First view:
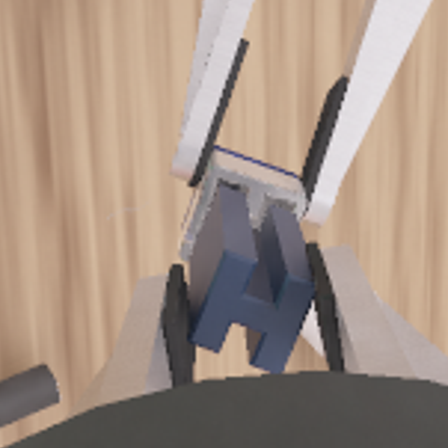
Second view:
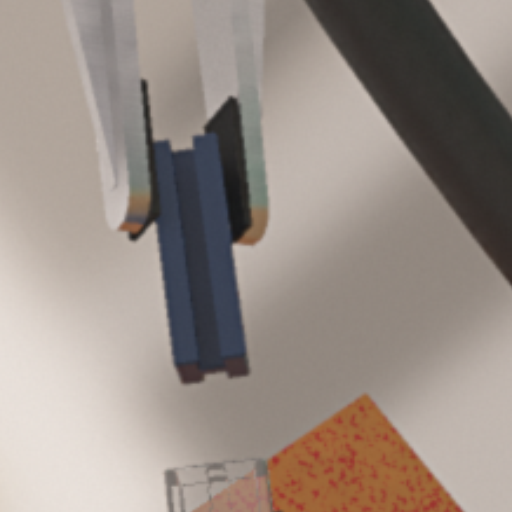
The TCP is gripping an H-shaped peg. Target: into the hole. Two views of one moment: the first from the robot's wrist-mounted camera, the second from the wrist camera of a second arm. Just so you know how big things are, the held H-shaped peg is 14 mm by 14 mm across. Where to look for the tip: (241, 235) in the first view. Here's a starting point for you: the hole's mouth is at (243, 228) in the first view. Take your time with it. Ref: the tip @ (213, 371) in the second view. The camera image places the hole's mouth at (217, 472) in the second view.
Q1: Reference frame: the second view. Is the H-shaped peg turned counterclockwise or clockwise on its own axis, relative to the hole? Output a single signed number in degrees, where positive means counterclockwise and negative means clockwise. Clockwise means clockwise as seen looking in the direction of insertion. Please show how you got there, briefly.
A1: Across its tip, its midline runs from (180, 376) to (246, 366)
Matched to the hole, that would run from (180, 375) to (246, 367)
So it's rolled about 2° clockwise
Answer: -2
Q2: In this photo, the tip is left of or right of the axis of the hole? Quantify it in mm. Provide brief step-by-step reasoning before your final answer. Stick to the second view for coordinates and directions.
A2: Tip at (213, 371), hole at (217, 472)
Gap along the axis ≈ 19.6 mm
Pushed straight in, it lands at (225, 469)
Its miss has a component of 8.5 px right
Scale that way ≈ 5.21 px/mm
Offset = 8.5 / 5.21 = 1.6 mm
Answer: 1.6 mm right
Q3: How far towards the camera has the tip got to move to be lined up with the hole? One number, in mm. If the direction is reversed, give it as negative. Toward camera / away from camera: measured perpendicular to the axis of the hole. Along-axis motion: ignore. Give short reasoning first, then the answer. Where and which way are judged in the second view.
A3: The second view: tip at (213, 371), hole at (217, 472)
The first view: tip at (241, 235), hole at (243, 228)
Let g be the gap along the axis, d the offset away from the second view's camera, and s the offset to the right in the second view
s ≈ 1.6 mm
In the second view it looks 19.7 mm out along the axis: 0.98 g - 0.2 d = 19.7
In the first view it looks 1.2 mm out along the axis: 0.22 g + 0.89 d - 0.4 s = 1.2
Solving: g = 19.5 mm, d = -2.8 mm
Answer: -2.8
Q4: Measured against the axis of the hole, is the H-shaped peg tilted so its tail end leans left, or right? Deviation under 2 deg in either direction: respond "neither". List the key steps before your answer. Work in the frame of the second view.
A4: Tip at (213, 371)
30 mm back along its center line: (194, 228)
If it were straight, that would be at (196, 228)
The difference has a component of 2.0 px left
At about 5.01 px/mm, that's 2.0 / 5.01 = 0.4 mm
Its tail end leans asin(0.4 / 30) = 1° that way, so its tip points right
Answer: neither
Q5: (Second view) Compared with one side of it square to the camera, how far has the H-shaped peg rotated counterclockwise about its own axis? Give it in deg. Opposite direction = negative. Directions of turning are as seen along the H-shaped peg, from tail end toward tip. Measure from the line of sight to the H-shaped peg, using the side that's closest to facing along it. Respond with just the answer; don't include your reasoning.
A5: -3
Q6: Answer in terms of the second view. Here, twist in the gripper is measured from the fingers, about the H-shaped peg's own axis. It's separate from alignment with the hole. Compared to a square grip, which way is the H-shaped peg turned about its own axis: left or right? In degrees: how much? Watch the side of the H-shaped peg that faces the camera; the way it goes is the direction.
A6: 31 deg left
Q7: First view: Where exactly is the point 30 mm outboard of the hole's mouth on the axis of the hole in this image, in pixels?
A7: (247, 269)
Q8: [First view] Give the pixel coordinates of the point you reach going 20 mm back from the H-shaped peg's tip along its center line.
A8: (246, 265)
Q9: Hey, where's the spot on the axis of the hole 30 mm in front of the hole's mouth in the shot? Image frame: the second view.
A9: (199, 326)
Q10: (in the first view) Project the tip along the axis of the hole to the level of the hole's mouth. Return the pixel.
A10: (239, 211)
